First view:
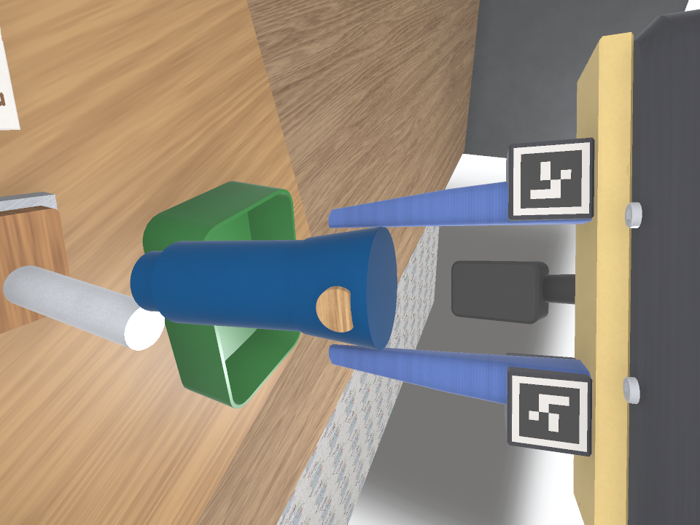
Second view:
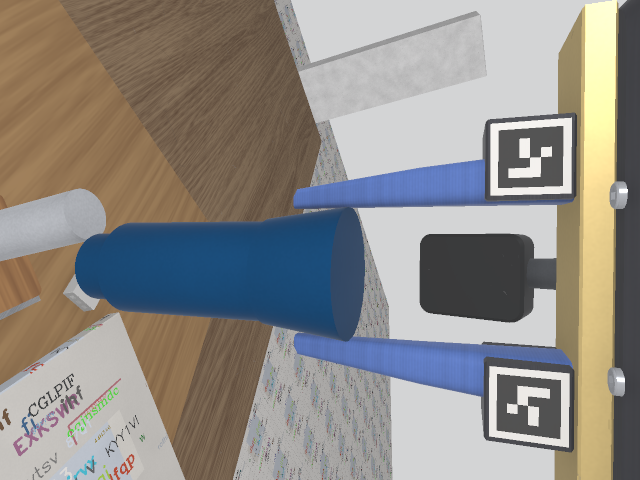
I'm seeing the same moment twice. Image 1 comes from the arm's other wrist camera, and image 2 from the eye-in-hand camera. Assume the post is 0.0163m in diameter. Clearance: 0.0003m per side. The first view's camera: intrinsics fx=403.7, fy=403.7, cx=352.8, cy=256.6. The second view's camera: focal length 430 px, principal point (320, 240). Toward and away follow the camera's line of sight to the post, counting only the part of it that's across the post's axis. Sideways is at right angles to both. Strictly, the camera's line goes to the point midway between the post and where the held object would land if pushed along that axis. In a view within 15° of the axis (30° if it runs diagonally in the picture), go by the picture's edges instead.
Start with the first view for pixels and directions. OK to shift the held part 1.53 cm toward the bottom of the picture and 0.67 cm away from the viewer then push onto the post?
No. Swing the held part's back end 11.2° toward the bottom of the picture, pivoting on its leading end. Then make that move, and slide it straight on.

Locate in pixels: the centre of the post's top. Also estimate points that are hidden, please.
(145, 327)

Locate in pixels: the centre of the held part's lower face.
(154, 280)

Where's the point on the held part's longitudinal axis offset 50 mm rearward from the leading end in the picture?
(287, 284)

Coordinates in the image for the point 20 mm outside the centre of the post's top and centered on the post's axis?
(190, 342)

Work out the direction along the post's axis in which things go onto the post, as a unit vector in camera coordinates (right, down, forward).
[-0.91, -0.19, 0.36]

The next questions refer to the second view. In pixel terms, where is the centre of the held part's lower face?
(102, 265)

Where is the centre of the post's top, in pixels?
(86, 214)

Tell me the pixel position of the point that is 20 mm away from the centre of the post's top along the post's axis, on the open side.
(139, 200)

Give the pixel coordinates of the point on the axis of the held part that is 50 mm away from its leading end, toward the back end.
(245, 270)

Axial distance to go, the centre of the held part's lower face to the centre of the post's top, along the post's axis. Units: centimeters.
0.20 cm

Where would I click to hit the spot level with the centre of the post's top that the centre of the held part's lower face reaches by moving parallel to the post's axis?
(96, 267)

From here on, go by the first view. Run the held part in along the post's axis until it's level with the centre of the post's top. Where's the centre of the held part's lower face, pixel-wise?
(150, 279)
